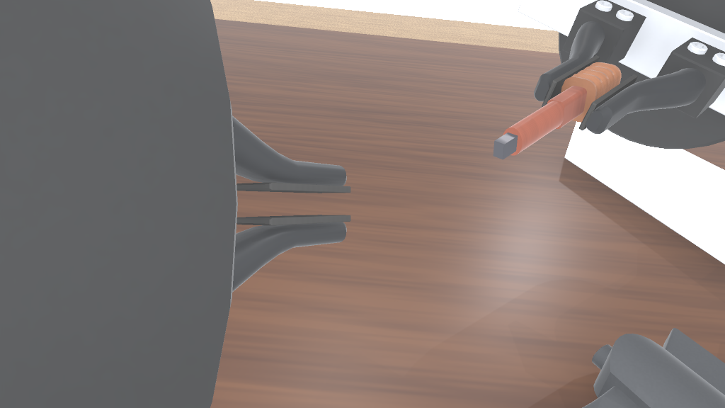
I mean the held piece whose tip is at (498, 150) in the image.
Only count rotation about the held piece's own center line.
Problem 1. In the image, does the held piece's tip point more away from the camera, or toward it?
toward
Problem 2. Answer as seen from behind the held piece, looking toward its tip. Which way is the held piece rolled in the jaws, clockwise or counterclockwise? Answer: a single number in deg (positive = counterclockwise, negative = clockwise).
-16
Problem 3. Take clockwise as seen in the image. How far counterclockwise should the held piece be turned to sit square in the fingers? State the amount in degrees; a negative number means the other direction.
-16
